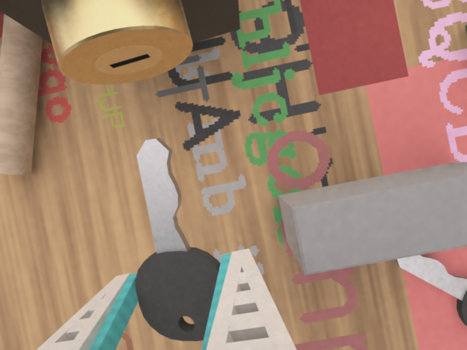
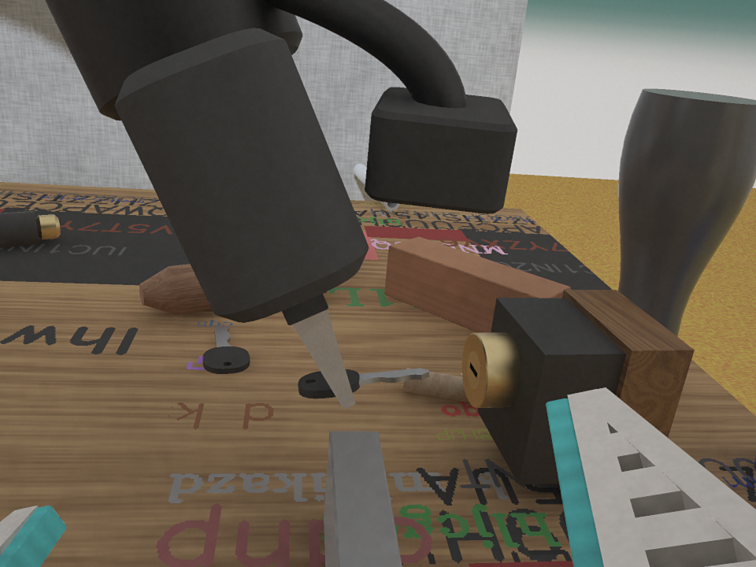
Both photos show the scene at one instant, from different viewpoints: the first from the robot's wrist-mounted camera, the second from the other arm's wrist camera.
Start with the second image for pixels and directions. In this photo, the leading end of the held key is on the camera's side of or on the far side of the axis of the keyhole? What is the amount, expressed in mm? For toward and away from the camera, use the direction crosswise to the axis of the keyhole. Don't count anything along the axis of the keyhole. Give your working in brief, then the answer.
The second image: tip at (428, 373), keyhole at (473, 370)
The first image: tip at (152, 138), keyhole at (130, 60)
Let g be the gap along the axis, d the offset away from the second image's camera, and s the offset downward in the second image
s ≈ 0.8 mm
In the second image it looks 16.0 mm out along the axis: 0.94 g + 0.33 d = 16.0
In the first image it looks 0.2 mm across the axis (right is positive): -0.71 d + 0.71 s = 0.2
Solving: g = 16.8 mm, d = 0.5 mm
Answer: Far side, 0.5 mm
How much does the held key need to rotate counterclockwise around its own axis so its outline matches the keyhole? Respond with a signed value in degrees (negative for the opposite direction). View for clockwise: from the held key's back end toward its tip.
-12
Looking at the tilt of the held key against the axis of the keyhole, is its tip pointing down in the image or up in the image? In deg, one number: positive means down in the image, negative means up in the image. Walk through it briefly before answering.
Tip at (428, 373)
30 mm back along its center line: (346, 381)
If it were straight, that would be at (346, 374)
The difference has a component of 6.8 px down in the image
At about 2.83 px/mm, that's 6.8 / 2.83 = 2.4 mm
Its back end leans asin(2.4 / 30) = 5° that way, so its tip points up in the image
Answer: -5
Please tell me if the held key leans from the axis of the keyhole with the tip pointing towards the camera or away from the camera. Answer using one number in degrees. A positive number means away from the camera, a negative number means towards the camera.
-10
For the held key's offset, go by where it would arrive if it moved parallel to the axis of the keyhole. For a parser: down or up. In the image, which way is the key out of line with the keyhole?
down
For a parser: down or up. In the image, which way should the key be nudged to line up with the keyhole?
up
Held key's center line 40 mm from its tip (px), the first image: (186, 309)
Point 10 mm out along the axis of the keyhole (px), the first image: (142, 107)
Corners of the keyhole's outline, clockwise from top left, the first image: (108, 64), (147, 53), (150, 57), (113, 68)
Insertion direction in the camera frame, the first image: [-0.26, -0.96, 0.00]
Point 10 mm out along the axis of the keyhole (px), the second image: (447, 370)
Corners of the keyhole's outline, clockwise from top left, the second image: (470, 361), (477, 373), (476, 378), (469, 367)
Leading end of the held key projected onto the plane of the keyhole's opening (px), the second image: (473, 372)
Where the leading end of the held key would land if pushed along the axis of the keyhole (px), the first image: (131, 62)
